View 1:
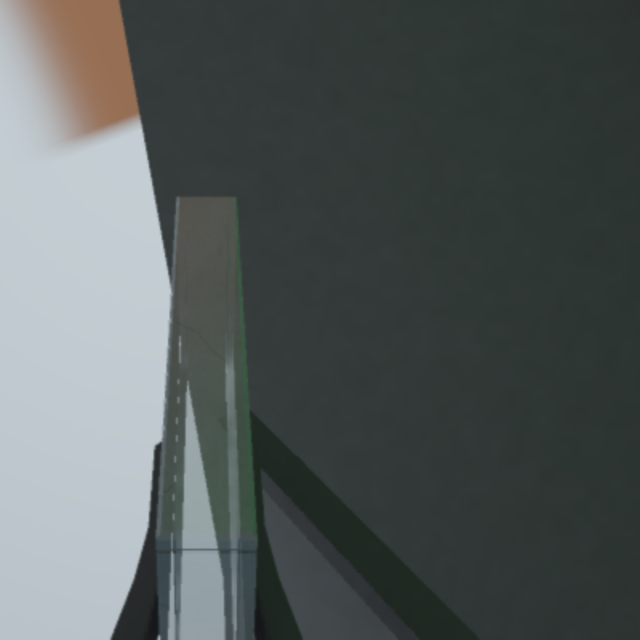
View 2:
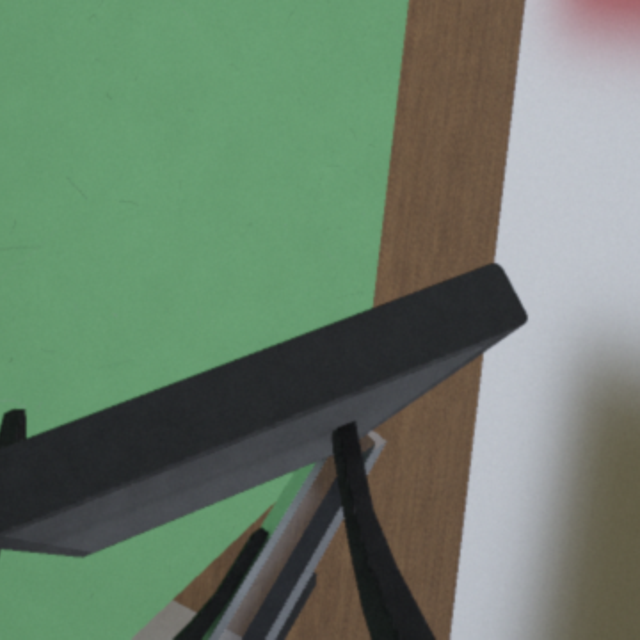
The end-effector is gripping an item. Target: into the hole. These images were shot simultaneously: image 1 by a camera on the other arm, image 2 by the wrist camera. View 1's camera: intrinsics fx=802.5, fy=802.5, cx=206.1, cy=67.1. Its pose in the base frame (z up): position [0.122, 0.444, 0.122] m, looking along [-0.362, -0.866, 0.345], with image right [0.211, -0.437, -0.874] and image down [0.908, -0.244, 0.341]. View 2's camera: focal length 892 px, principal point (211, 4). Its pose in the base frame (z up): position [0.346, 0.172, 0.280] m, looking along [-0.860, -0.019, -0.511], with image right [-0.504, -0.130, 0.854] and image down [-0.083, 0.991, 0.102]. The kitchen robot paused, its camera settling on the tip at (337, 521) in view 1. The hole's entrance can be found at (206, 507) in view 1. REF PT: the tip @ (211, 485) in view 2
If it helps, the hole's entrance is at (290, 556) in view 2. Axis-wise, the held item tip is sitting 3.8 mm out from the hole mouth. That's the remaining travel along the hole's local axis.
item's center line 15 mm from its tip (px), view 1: (335, 582)
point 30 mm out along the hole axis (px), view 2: (317, 544)
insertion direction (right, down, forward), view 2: [-0.12, 0.58, 0.80]
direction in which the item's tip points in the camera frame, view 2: [-0.03, 0.53, 0.84]
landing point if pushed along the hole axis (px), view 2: (210, 487)
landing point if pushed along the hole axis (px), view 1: (338, 507)

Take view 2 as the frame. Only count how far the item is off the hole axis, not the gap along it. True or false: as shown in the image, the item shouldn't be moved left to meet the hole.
True

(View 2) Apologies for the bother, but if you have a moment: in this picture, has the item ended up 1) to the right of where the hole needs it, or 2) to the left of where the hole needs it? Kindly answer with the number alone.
2

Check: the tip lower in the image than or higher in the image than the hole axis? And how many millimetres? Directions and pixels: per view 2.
14.3 mm higher

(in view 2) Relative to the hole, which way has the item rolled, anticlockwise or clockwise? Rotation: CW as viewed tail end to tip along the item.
clockwise

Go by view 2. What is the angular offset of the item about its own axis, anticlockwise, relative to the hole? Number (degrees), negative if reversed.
-33.2

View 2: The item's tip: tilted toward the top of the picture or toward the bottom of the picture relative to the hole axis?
up

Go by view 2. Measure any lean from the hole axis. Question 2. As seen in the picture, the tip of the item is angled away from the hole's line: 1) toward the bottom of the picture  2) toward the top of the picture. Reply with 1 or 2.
2

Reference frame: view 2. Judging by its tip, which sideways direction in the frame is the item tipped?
Right

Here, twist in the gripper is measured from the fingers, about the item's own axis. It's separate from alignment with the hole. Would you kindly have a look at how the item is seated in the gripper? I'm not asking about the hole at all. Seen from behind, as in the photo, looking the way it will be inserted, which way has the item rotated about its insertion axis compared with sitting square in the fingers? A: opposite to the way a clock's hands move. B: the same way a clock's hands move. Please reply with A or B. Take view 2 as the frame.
A

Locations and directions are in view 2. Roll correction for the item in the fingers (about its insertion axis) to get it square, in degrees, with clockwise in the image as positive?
20.5°
